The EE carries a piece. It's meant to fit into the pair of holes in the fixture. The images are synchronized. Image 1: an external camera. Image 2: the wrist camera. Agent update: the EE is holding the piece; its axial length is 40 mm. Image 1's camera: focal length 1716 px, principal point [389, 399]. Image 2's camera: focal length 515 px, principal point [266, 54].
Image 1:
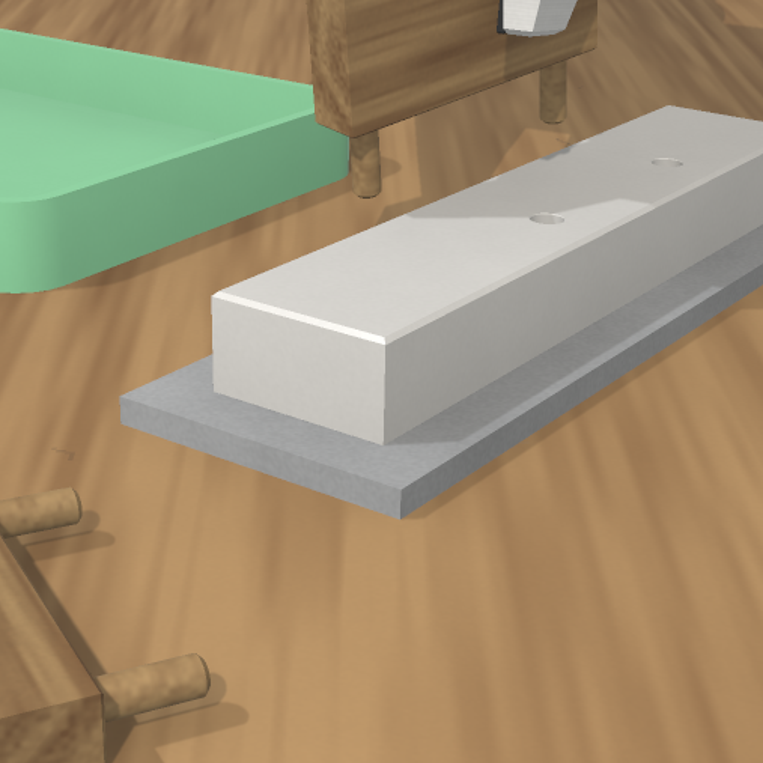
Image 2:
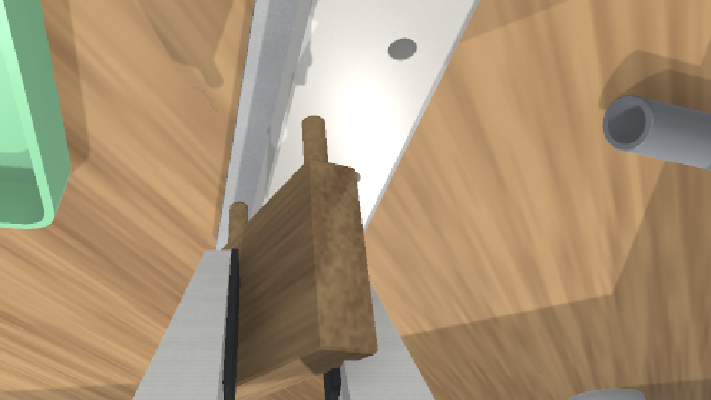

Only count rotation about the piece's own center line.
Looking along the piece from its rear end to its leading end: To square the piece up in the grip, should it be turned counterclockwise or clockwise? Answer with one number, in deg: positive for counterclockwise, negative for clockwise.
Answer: 23
